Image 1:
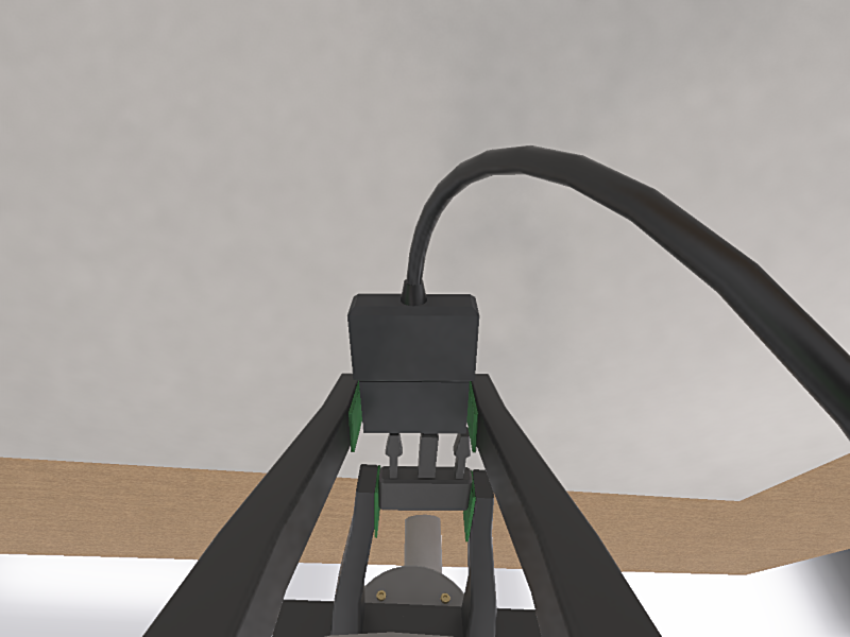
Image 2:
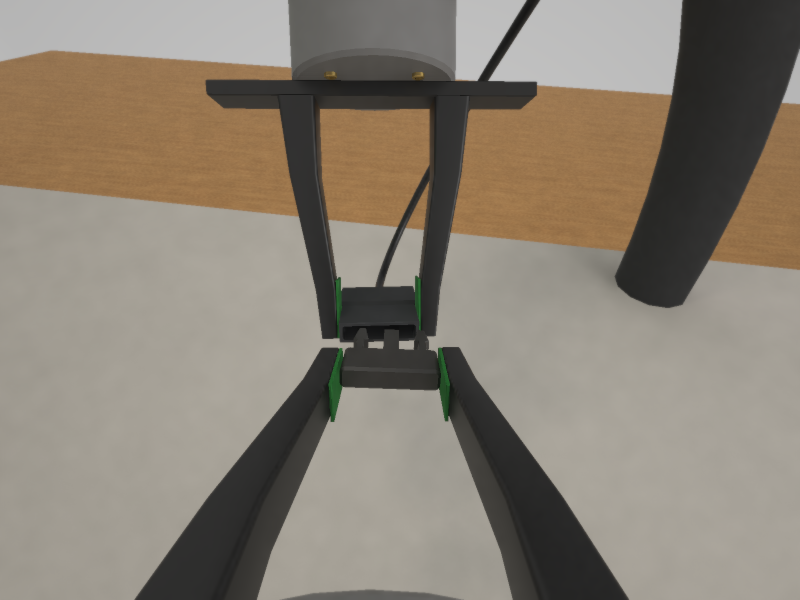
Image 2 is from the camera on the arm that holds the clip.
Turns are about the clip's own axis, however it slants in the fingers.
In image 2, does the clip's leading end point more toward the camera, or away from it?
away
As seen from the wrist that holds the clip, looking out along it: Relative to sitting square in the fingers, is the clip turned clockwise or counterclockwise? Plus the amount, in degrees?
3° clockwise
